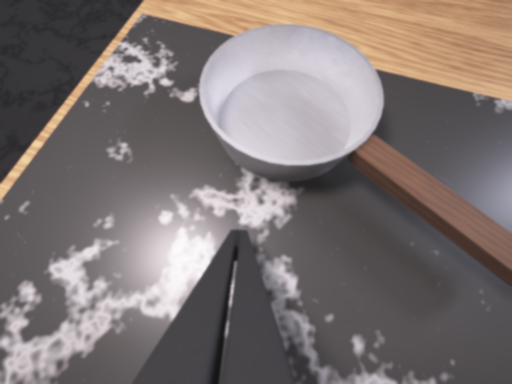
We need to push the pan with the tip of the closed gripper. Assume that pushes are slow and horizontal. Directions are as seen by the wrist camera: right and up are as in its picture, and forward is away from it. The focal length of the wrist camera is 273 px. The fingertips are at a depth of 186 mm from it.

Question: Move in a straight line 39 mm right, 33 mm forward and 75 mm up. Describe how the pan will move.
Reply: It slides along with almost no turn.
